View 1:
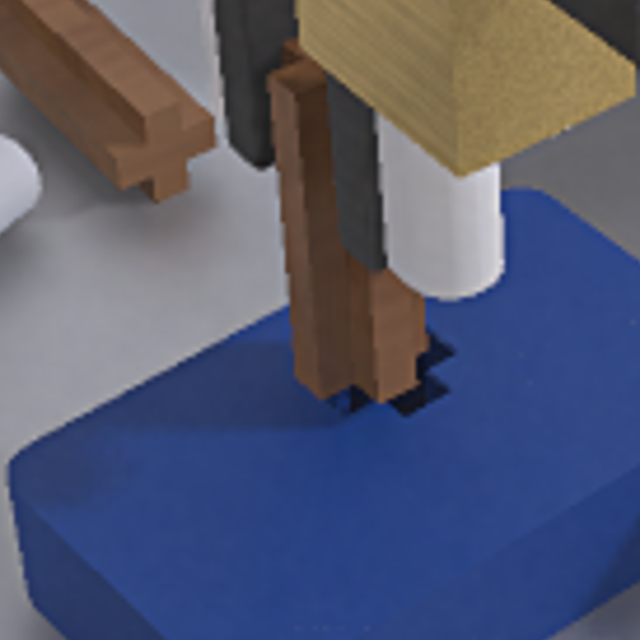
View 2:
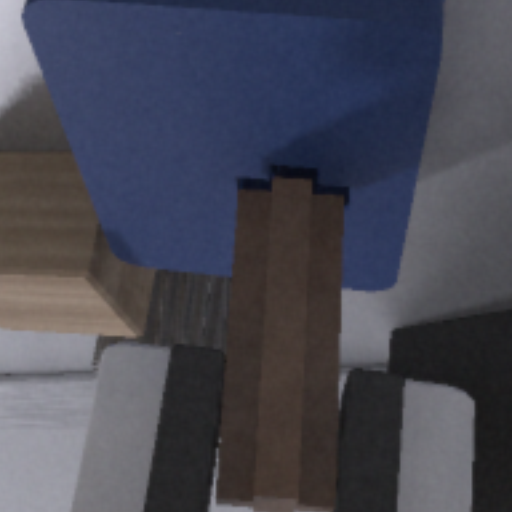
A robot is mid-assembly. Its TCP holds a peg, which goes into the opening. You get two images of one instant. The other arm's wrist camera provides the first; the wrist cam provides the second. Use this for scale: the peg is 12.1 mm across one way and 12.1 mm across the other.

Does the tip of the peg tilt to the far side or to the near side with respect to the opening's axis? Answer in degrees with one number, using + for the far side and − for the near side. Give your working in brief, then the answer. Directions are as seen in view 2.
Tip at (290, 200)
30 mm back along its center line: (276, 463)
If it were straight, that would be at (258, 459)
The difference has a component of 3.0 px to the far side
At about 2.17 px/mm, that's 3.0 / 2.17 = 1.4 mm
Its back end leans asin(1.4 / 30) = 3° that way, so its tip points to the near side
=> -3

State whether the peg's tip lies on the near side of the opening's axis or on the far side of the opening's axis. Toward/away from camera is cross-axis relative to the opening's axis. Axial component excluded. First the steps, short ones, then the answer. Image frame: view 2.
View 2: tip at (290, 200), opening at (294, 193)
View 1: tip at (361, 364), opening at (384, 368)
Let g be the gap along the axis, d the offset away from view 2's camera, and s the offset to the right in view 2
s ≈ -0.3 mm
In view 2 it looks 0.8 mm out along the axis: 0.9 g + 0.45 d = 0.8
In view 1 it looks -2.1 mm across the axis (right is positive): 0.86 d - 0.51 s = -2.1
Solving: g = 2.2 mm, d = -2.6 mm
=> near side

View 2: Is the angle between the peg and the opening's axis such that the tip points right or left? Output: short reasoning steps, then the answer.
Tip at (290, 200)
30 mm back along its center line: (276, 463)
If it were straight, that would be at (258, 459)
The difference has a component of 19.1 px right
At about 9.68 px/mm, that's 19.1 / 9.68 = 2.0 mm
Its back end leans asin(2.0 / 30) = 4° that way, so its tip points left
=> left
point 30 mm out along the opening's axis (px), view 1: (365, 123)
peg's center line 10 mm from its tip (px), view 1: (355, 279)
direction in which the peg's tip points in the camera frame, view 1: [0.02, 0.84, 0.54]
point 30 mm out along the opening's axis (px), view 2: (263, 443)
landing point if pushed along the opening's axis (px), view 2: (292, 182)
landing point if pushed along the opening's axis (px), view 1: (363, 381)

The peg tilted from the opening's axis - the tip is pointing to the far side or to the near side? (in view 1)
near side

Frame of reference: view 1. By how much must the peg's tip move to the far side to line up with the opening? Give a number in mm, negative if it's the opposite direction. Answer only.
1.6
